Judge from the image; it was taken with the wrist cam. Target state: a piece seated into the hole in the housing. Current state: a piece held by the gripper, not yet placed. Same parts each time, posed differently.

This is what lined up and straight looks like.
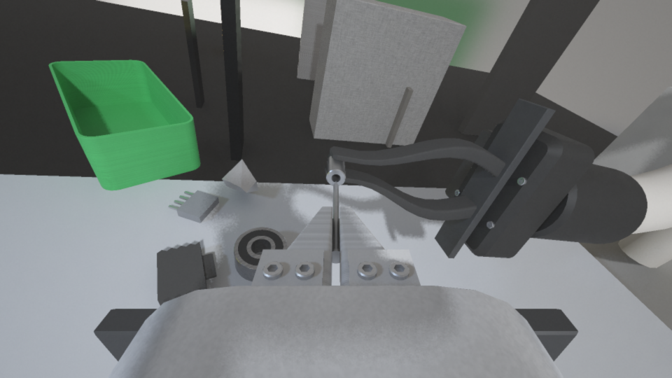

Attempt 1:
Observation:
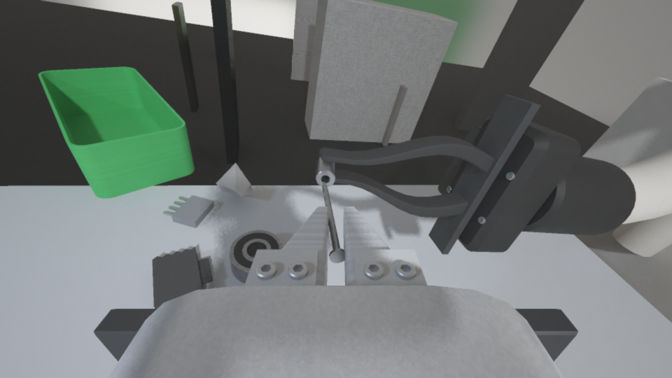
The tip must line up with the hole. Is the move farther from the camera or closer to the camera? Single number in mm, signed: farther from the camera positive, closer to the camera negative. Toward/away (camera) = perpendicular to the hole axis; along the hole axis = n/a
+0.9

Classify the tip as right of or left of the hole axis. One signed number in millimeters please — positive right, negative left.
-0.9
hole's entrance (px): (325, 179)
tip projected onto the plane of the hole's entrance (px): (323, 177)
